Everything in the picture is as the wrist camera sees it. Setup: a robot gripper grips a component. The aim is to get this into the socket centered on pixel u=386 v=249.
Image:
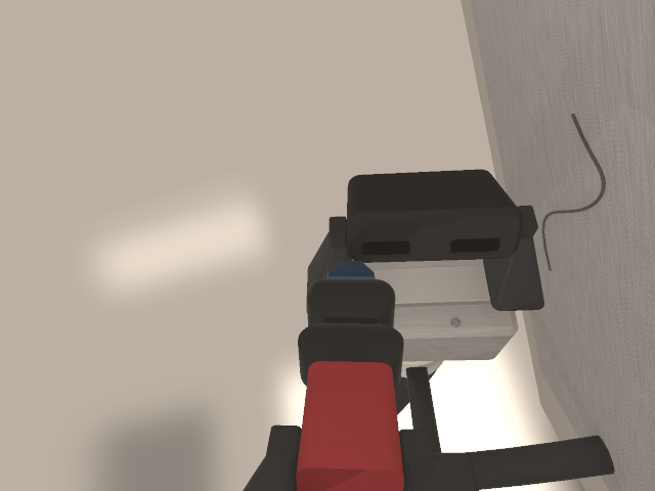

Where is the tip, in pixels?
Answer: [350, 263]
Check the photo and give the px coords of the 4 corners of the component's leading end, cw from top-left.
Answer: [340, 260], [361, 260], [361, 265], [340, 265]
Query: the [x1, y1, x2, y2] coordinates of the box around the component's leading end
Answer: [340, 260, 361, 265]
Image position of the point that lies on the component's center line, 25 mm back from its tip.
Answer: [350, 300]
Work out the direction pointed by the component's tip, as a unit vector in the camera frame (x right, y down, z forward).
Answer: [0.05, -0.50, 0.86]
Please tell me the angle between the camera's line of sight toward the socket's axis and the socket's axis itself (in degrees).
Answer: 31
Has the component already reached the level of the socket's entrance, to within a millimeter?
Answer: yes
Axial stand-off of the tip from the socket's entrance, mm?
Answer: 0.2 mm
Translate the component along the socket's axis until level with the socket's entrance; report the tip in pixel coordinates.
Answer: [350, 263]
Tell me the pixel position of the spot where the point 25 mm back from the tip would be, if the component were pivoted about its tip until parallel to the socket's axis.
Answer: [350, 300]
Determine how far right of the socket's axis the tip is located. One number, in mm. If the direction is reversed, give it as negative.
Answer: -14.6
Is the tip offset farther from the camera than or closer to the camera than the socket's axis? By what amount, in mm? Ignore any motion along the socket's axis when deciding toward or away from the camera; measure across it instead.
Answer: 5.5 mm farther
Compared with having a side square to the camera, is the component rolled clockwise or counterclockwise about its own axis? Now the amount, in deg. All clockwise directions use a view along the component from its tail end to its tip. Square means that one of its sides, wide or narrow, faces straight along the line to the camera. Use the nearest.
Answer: 0°
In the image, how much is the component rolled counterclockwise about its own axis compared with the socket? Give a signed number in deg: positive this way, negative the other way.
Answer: -3
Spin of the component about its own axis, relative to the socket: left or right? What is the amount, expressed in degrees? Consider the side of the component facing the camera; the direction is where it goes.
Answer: 3° right
